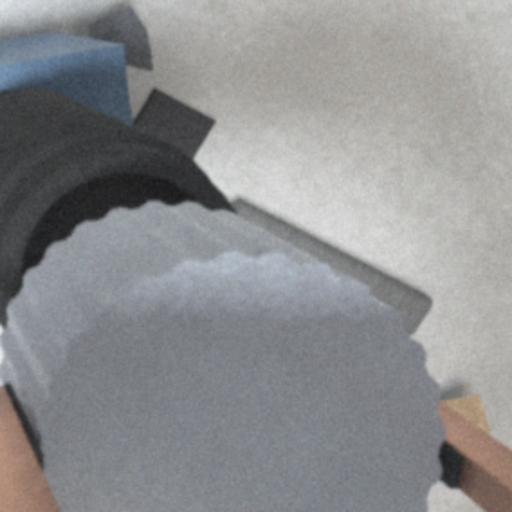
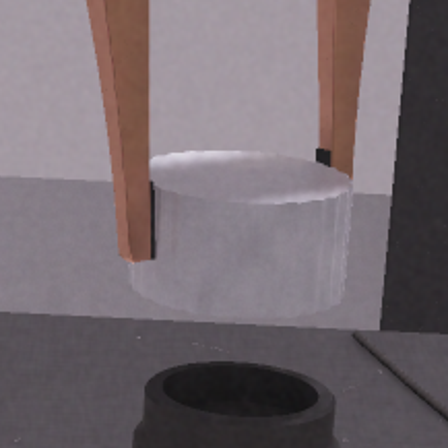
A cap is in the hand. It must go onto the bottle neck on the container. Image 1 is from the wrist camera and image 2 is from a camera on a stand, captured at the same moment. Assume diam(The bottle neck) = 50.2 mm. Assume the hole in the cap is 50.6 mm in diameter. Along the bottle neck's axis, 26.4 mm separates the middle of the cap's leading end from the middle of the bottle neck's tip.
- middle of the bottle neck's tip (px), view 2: [240, 390]
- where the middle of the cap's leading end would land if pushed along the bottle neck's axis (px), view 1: [114, 307]
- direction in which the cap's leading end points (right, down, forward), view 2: [-0.04, 0.95, 0.31]
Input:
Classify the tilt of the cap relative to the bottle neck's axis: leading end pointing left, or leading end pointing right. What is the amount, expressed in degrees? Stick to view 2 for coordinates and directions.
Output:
0°
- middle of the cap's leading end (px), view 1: [161, 360]
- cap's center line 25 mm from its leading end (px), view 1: [223, 430]
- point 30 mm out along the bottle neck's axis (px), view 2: [248, 280]
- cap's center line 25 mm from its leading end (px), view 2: [242, 193]
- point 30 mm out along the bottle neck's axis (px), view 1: [181, 329]
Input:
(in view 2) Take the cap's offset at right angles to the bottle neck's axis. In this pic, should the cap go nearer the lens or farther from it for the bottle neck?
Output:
Nearer
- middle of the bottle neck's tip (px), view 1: [124, 273]
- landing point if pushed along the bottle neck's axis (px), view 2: [229, 381]
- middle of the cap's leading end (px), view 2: [235, 286]
